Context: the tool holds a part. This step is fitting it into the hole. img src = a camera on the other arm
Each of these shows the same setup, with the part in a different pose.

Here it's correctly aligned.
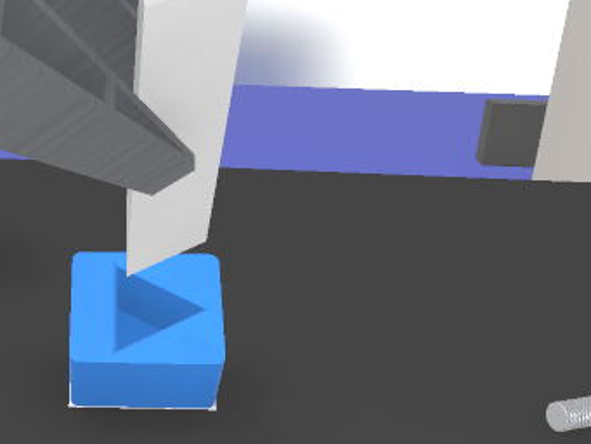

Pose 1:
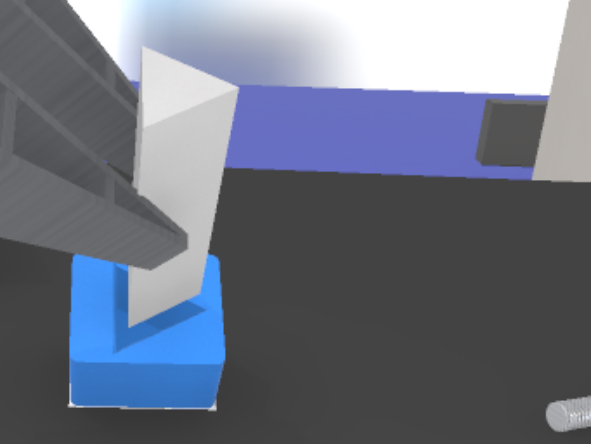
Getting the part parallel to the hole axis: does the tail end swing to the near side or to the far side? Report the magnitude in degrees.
Far side, 3.1°
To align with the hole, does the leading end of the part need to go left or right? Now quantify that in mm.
Left, 1.1 mm
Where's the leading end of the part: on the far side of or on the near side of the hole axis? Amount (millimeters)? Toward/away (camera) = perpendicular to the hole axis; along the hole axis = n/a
Far side, 3.9 mm
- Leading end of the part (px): (152,292)
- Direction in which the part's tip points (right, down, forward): [-0.01, 0.50, 0.86]
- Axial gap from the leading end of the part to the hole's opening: 0.8 mm

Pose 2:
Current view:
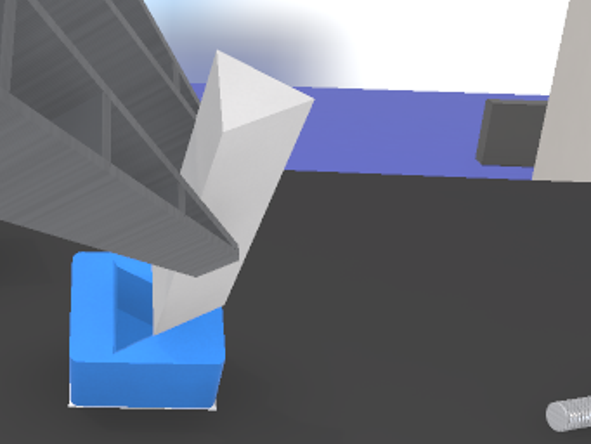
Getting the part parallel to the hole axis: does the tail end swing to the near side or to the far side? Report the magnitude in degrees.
Far side, 1.3°
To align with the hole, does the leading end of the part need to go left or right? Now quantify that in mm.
Left, 7.6 mm
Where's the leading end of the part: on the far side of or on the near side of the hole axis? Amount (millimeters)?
Far side, 1.3 mm
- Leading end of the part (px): (176,301)
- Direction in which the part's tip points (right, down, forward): [-0.12, 0.51, 0.85]
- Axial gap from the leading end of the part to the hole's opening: 1.8 mm

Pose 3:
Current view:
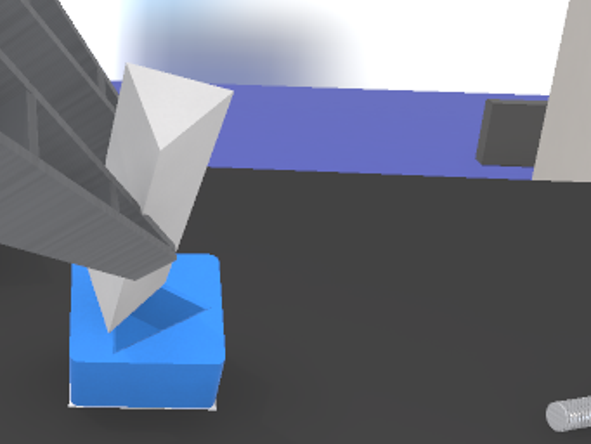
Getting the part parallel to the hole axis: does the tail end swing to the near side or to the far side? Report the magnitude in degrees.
Far side, 5.5°
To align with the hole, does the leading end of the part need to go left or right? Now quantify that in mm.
Right, 7.2 mm
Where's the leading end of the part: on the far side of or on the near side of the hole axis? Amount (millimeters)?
Far side, 2.2 mm
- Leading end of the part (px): (119,292)
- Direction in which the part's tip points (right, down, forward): [-0.11, 0.45, 0.88]
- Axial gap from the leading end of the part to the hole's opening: 2.3 mm

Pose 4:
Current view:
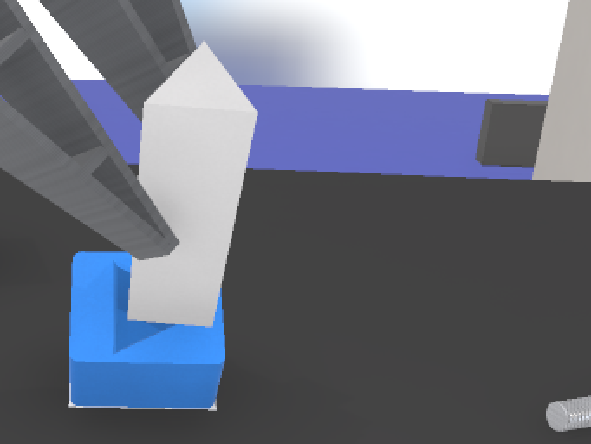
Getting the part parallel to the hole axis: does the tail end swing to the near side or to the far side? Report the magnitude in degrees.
Far side, 0.4°
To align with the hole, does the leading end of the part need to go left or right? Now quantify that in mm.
Left, 6.2 mm
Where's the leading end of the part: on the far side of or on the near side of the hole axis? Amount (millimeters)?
Far side, 0.9 mm
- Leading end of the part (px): (171,303)
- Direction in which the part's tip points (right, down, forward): [-0.01, 0.54, 0.84]
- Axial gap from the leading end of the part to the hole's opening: 1.3 mm

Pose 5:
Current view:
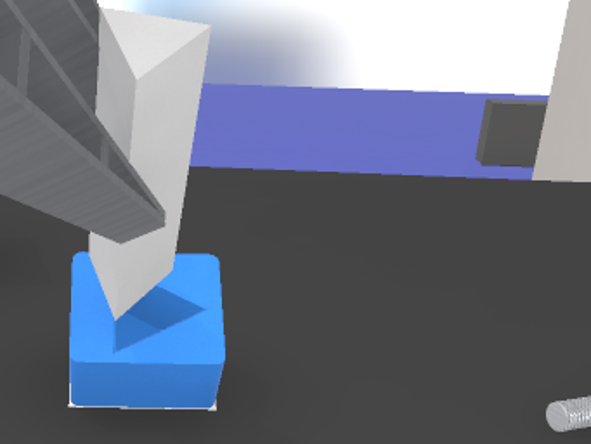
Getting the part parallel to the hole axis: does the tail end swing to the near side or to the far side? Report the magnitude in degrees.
Near side, 1.8°
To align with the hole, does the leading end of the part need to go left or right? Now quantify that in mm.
Right, 5.9 mm
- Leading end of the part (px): (125,281)
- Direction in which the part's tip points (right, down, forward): [-0.03, 0.57, 0.82]
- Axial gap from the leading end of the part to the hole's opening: 10.5 mm
